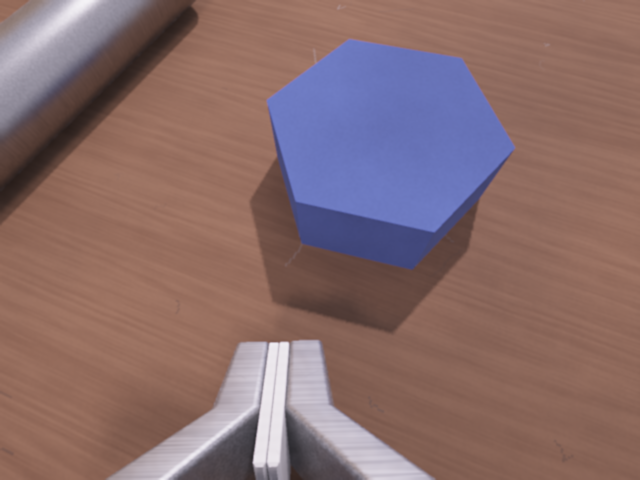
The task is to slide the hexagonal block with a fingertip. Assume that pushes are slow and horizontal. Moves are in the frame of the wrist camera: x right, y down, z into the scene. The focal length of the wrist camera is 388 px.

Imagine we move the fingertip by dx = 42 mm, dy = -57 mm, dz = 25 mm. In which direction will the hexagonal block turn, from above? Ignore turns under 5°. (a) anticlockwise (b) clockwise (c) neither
a

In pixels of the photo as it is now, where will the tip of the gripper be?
[429, 155]

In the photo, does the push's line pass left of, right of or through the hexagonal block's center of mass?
Right of it

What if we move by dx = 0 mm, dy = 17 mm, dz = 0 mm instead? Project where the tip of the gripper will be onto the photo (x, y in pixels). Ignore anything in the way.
[281, 445]
